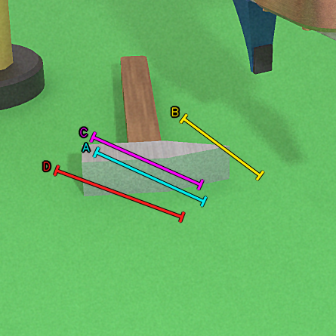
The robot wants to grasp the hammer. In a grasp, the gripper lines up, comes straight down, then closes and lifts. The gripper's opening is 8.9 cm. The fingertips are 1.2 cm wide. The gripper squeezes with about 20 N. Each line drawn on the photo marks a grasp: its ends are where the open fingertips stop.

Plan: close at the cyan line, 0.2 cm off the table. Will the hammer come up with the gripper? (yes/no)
yes
